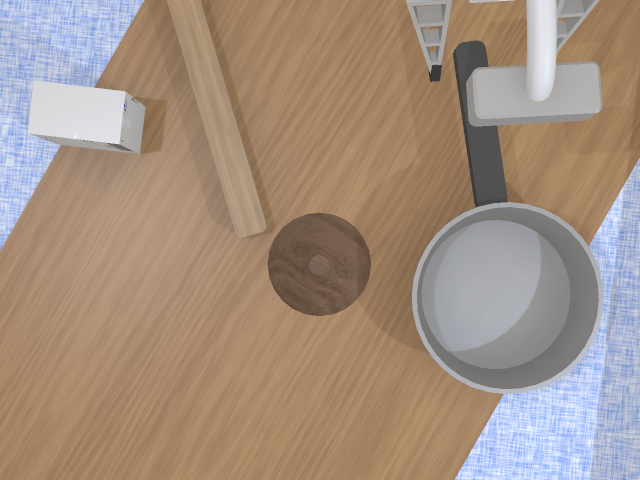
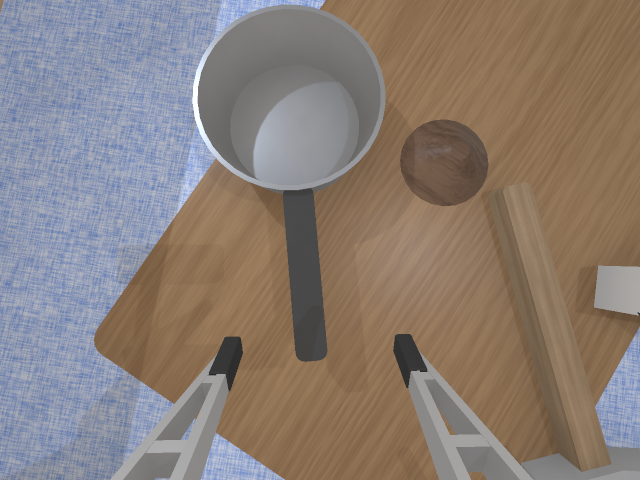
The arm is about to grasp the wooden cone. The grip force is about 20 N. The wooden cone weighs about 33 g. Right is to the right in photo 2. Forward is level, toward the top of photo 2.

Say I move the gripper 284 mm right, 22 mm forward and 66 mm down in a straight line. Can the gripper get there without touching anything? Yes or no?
No
